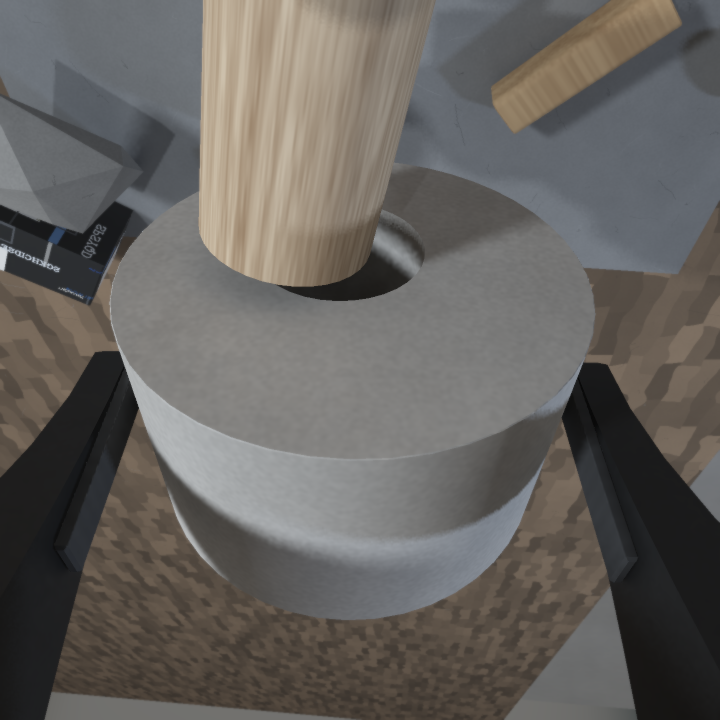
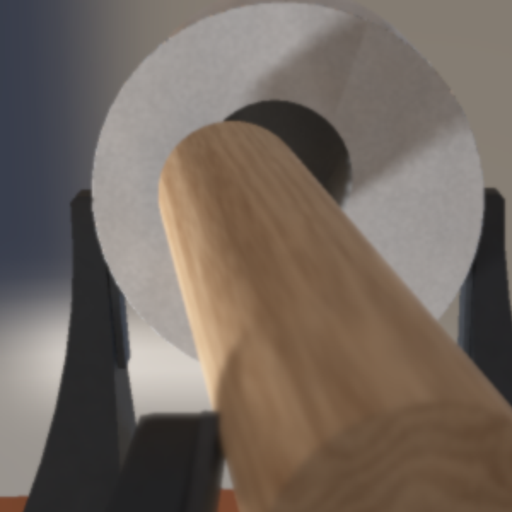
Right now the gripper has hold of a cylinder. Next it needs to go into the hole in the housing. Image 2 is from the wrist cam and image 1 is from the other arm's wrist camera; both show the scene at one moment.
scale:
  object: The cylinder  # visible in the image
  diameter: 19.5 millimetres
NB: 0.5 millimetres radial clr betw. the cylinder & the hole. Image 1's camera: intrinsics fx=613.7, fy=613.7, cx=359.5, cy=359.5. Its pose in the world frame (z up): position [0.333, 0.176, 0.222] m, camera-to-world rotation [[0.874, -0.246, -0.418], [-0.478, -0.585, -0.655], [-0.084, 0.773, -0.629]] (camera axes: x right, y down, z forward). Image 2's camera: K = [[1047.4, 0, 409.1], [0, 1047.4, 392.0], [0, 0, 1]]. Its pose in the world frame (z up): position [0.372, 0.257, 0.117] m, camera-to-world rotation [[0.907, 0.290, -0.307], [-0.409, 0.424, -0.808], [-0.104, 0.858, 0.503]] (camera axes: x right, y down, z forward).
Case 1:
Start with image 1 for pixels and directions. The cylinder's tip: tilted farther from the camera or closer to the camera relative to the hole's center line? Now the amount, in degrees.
farther, 1°
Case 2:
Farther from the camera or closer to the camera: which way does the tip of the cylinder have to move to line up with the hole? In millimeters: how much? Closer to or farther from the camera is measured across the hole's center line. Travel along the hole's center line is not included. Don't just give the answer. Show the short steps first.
Image 1: tip at (287, 231), hole at (339, 246)
Image 2: tip at (233, 195), hole at (277, 176)
Let g be the gap along the axis, d the offset away from image 1's camera, and s the offset to the right in image 1
s ≈ -6.0 mm
In image 1 it looks 1.6 mm out along the axis: 0.83 g + 0.56 d + 0.03 s = 1.6
In image 2 it looks 2.8 mm out along the axis: 0.22 g - 0.96 d - 0.15 s = 2.8
Solving: g = 3.0 mm, d = -1.3 mm
Answer: farther, 1.3 mm
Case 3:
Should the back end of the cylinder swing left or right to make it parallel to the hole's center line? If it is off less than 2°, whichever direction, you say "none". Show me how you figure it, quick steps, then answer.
Tip at (287, 231)
20 mm back along its center line: (312, 48)
If it were straight, that would be at (274, 42)
The difference has a component of 38.2 px right
At about 11.02 px/mm, that's 38.2 / 11.02 = 3.5 mm
Its back end leans asin(3.5 / 20) = 10° that way, so its tip points left
Answer: left
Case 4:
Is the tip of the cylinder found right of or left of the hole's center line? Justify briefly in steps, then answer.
Tip at (287, 231), hole at (339, 246)
Gap along the axis ≈ 3.0 mm
Pushed straight in, it lands at (288, 254)
Its miss has a component of 51.0 px left
Scale that way ≈ 8.47 px/mm
Offset = 51.0 / 8.47 = 6.0 mm
Answer: left
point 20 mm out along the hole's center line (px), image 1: (339, 72)
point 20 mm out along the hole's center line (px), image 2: (275, 215)
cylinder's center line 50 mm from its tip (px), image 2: (303, 328)
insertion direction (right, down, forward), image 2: [-0.10, -0.41, 0.90]
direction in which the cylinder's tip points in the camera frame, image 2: [-0.28, -0.41, 0.87]
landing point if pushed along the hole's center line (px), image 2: (234, 189)
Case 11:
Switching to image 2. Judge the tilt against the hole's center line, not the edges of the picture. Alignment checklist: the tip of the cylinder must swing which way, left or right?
right
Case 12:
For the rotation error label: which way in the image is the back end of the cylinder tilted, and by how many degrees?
Right, 10°
